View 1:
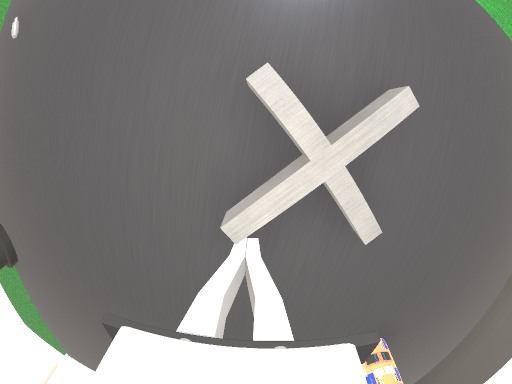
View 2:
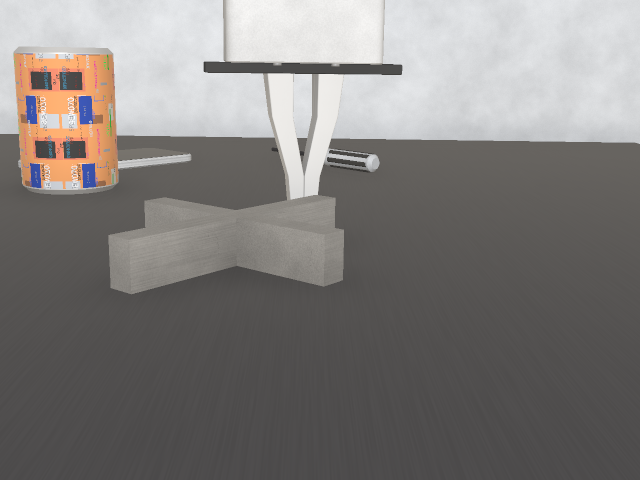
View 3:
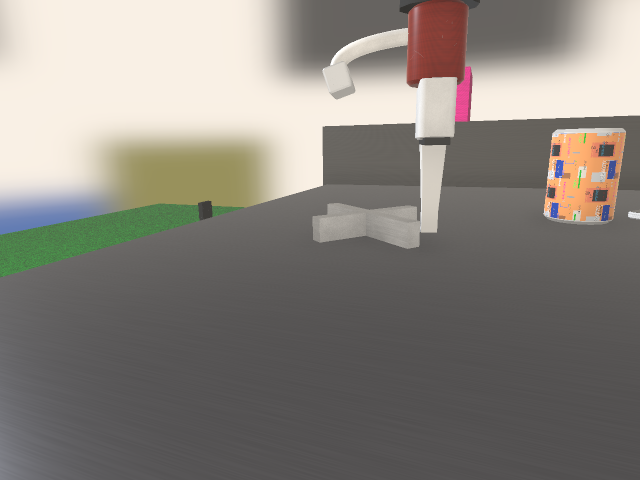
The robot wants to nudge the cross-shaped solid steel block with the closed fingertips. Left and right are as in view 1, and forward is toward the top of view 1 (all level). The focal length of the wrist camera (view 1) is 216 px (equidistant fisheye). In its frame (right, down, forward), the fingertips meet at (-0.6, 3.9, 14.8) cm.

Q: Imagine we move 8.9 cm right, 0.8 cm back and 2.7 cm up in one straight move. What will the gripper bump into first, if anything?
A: Nothing

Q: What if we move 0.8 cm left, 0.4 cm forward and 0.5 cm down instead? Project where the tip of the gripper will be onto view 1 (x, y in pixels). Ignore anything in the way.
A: (237, 238)

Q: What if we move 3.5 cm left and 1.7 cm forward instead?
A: (196, 223)

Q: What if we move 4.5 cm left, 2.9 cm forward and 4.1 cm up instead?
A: (154, 236)
